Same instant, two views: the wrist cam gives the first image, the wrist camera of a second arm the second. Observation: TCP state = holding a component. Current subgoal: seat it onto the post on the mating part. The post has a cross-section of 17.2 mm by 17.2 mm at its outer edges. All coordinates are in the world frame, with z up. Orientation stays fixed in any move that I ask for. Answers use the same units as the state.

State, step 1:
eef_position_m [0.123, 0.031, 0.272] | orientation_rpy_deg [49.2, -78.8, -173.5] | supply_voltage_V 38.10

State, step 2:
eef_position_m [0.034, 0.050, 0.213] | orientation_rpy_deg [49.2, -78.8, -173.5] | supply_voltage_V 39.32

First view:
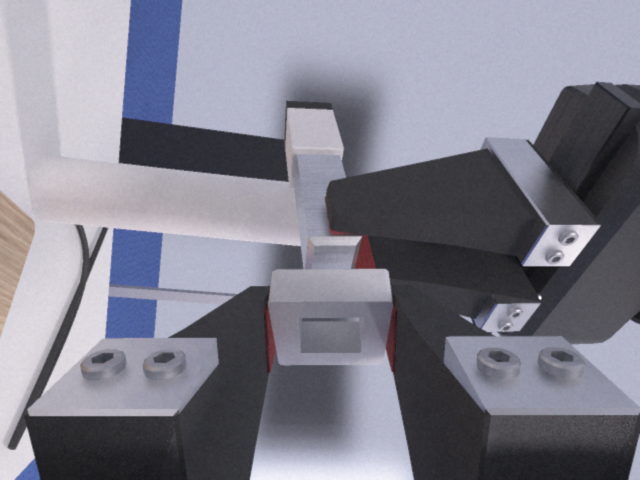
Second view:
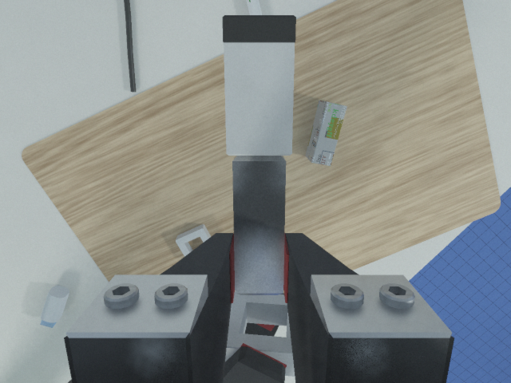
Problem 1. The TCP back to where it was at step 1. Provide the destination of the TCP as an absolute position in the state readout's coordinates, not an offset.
[0.123, 0.031, 0.272]
